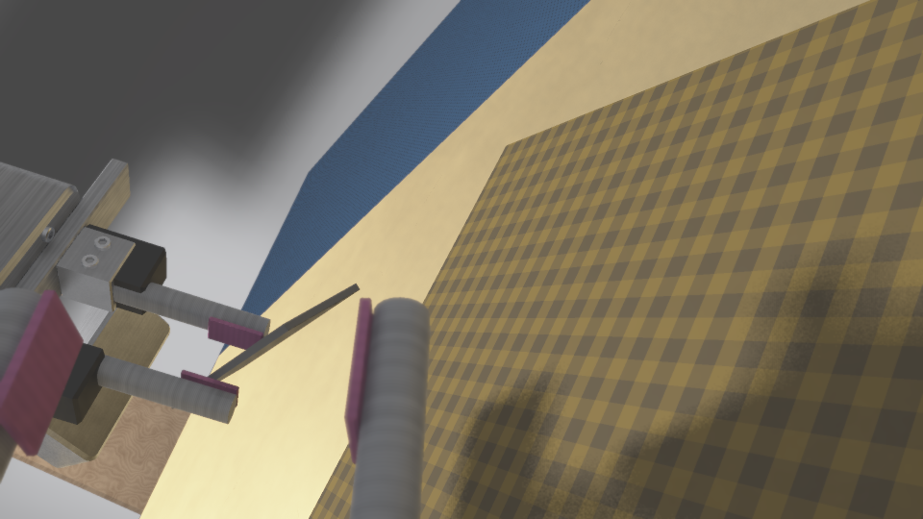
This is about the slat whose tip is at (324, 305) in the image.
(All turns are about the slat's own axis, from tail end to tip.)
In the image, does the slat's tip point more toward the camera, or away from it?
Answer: toward
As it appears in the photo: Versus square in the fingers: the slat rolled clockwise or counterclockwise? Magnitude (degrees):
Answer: clockwise, 31 degrees
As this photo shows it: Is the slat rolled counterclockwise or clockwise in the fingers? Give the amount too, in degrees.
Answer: clockwise, 31 degrees
